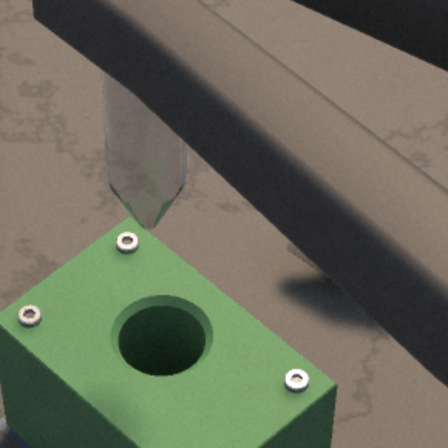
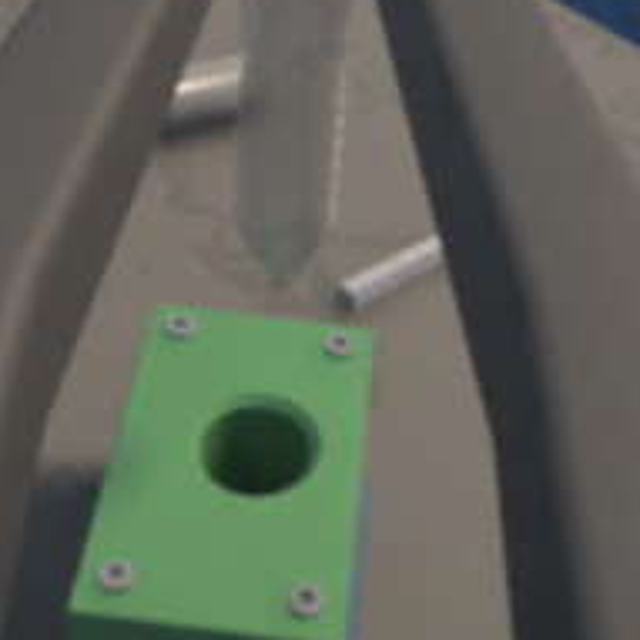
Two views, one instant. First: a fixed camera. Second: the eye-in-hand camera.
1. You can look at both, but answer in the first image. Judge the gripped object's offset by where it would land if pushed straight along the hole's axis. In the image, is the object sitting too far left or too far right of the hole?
Left
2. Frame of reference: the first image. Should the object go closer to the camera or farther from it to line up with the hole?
Closer
